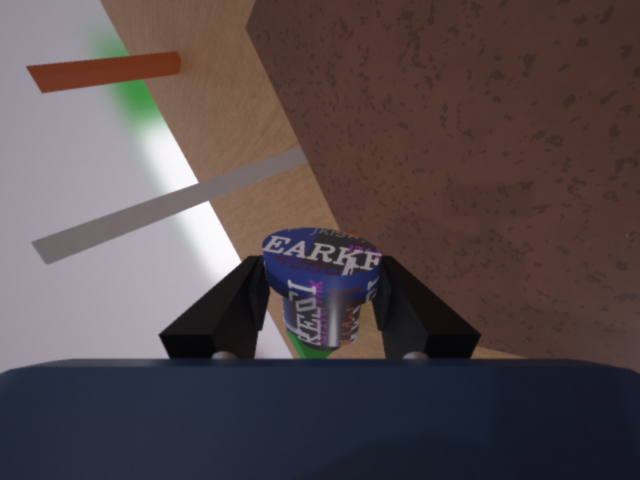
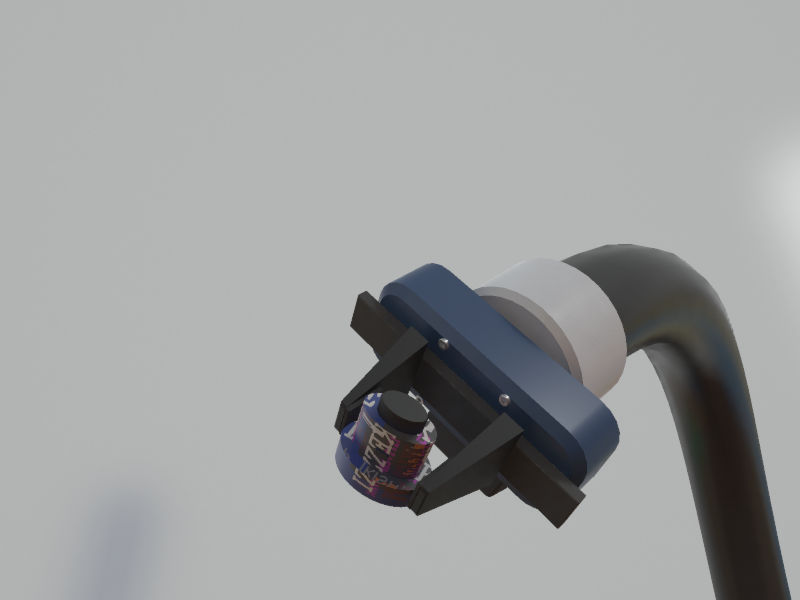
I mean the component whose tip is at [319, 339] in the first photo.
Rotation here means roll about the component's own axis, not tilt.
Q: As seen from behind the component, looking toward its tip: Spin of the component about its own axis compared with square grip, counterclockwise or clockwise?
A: clockwise

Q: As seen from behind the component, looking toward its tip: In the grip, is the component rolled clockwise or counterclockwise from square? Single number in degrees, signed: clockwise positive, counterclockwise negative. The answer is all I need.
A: +17.0

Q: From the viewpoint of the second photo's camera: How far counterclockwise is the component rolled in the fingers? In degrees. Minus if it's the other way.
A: +17.0

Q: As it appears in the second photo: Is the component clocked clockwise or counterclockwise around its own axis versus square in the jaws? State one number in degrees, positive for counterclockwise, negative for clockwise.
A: +17.0
